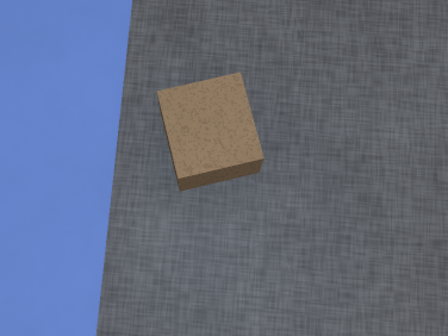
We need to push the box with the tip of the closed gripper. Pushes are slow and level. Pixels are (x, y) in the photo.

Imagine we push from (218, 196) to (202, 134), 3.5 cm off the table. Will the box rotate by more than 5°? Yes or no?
Yes
